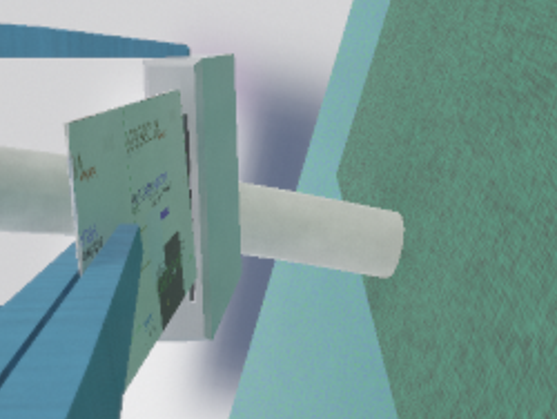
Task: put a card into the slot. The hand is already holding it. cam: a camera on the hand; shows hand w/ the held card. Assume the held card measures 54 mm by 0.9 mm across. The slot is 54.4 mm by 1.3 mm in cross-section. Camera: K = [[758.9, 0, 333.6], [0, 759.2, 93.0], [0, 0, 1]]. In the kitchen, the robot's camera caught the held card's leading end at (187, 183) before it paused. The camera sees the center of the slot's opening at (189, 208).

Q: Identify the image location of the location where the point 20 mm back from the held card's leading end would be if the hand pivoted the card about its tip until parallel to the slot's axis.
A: (170, 198)

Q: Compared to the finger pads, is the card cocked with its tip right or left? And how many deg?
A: 0°

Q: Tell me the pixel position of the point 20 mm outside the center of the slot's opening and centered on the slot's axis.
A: (173, 226)

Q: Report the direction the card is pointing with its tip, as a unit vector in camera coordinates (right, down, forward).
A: [0.02, -0.07, 1.00]

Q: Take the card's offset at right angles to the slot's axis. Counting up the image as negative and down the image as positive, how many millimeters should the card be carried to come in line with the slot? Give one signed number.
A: +7.7 mm

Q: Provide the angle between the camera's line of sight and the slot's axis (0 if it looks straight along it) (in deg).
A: 17

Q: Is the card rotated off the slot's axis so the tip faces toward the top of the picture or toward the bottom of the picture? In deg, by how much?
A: 0°

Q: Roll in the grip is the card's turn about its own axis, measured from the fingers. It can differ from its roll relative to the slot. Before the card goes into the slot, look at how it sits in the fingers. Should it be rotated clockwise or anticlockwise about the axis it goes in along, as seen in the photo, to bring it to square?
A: It should be rotated clockwise.

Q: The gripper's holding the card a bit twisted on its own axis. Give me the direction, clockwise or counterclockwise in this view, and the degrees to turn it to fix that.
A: Clockwise, 3°

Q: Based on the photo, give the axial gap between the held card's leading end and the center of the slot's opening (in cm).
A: 0.21

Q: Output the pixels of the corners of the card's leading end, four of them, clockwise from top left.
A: (176, 93), (180, 93), (197, 271), (193, 272)

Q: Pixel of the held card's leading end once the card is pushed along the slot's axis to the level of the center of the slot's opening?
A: (188, 182)

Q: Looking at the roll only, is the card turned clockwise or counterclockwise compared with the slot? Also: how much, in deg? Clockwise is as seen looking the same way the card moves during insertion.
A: 3° counterclockwise

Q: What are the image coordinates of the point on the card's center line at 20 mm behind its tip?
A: (170, 198)
